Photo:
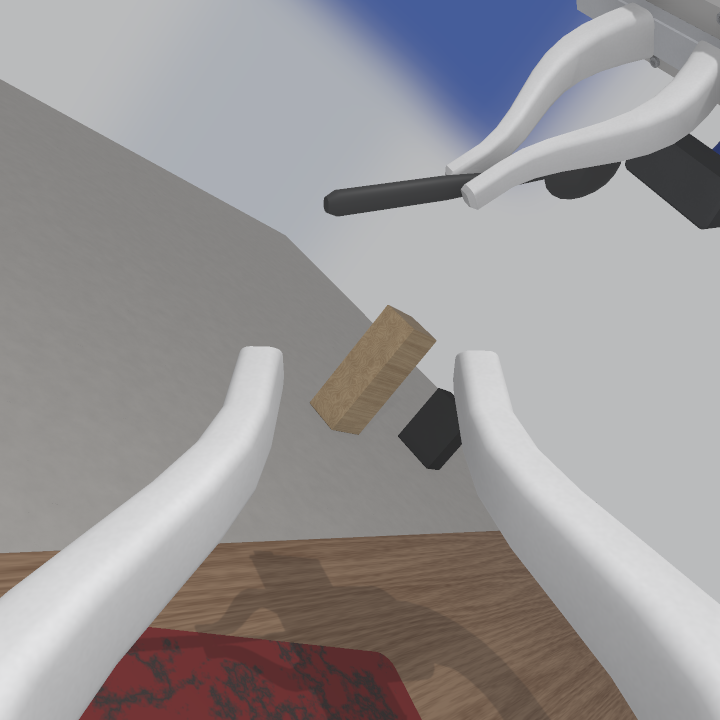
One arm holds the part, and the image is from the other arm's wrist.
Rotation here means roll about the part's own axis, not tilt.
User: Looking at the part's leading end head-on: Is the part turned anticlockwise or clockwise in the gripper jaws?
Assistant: Anticlockwise
